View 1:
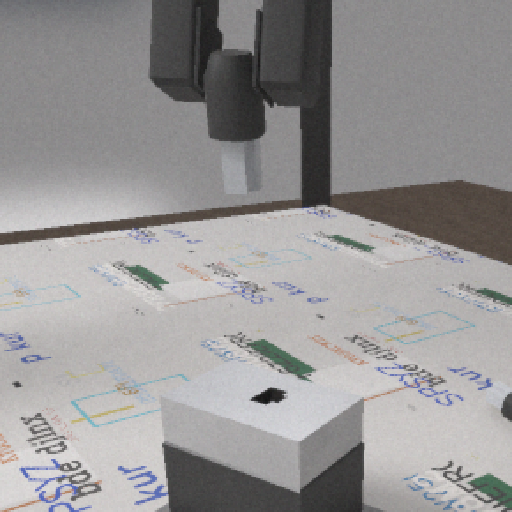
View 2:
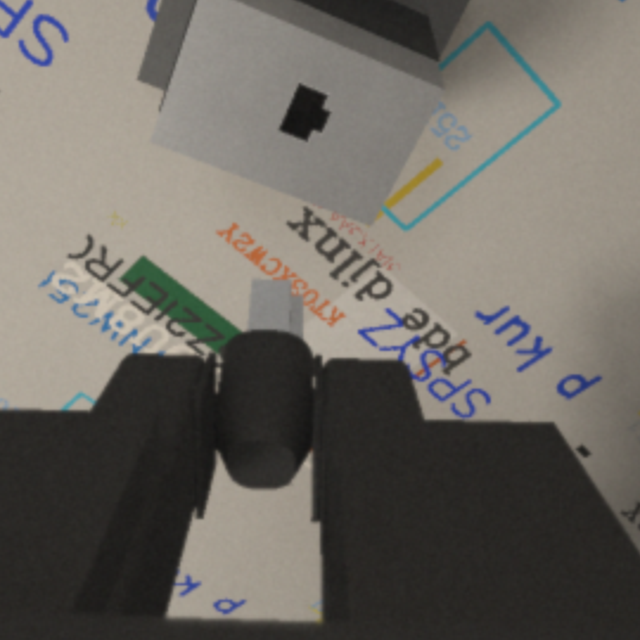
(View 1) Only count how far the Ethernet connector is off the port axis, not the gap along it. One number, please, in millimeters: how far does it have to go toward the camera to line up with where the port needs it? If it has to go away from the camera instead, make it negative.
-3.6 mm
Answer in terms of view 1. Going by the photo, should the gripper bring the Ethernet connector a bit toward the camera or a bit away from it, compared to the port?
A bit away from the camera, 3.6 mm.
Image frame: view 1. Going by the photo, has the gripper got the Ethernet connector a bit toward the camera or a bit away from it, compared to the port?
A bit toward the camera, 3.6 mm.
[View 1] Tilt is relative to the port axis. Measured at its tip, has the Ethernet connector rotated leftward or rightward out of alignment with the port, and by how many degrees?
Rightward, 2°
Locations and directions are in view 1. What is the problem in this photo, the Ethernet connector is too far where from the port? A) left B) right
A
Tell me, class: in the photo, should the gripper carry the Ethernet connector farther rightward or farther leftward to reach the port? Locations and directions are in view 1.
It should carry it farther rightward.
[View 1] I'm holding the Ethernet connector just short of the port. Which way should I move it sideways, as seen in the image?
Right.
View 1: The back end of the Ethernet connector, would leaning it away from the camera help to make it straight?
Yes
